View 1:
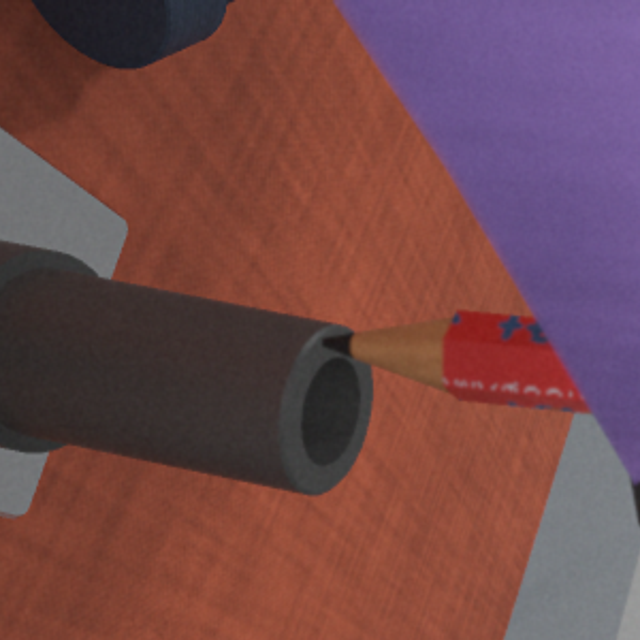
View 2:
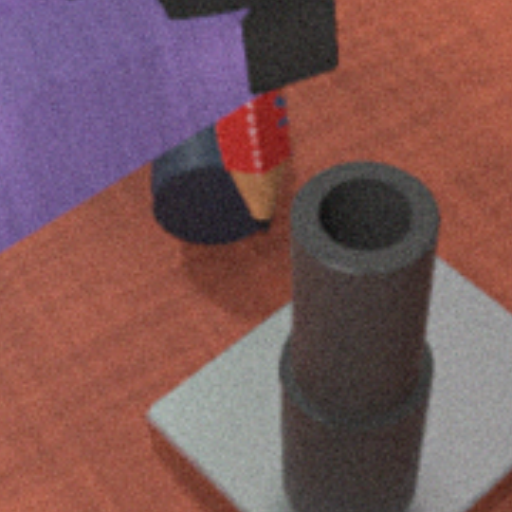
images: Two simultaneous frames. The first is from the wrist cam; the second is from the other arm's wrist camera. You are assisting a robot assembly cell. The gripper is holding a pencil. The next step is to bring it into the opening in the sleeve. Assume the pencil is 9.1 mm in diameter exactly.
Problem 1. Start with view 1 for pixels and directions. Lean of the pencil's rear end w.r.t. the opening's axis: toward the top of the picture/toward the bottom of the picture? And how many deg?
up, 5 deg
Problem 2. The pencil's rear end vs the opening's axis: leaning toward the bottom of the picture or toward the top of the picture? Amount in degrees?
up, 5 deg
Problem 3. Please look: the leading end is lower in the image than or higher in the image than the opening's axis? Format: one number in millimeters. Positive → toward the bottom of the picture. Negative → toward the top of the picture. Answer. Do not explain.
-7
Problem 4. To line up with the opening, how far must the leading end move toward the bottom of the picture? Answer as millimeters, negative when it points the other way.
7
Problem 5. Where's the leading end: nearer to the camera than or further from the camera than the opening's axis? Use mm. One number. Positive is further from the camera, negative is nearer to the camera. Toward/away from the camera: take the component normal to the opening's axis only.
-13
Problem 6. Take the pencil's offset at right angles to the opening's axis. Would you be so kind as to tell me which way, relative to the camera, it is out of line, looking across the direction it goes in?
Toward the camera
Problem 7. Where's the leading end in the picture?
[324, 342]
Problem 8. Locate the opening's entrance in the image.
[332, 411]
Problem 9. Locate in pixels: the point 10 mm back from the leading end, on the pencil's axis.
[420, 352]
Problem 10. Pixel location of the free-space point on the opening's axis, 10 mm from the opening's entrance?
[414, 428]
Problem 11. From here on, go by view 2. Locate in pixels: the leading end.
[265, 230]
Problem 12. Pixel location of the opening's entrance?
[365, 213]
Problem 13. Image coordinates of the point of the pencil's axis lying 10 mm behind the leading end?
[258, 173]
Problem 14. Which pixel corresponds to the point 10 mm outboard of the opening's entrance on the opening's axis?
[368, 162]
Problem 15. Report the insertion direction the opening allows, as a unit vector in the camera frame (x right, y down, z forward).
[0.01, 0.63, 0.78]
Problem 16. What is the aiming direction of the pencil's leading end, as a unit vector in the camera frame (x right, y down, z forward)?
[0.08, 0.67, 0.73]
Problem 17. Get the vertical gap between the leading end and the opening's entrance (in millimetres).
5 mm
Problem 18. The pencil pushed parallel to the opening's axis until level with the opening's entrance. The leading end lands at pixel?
[266, 254]
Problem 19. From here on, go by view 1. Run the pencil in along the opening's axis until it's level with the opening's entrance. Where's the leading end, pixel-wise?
[280, 333]
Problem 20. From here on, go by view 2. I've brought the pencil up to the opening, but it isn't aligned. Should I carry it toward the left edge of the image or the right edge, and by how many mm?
The right edge, 13 mm
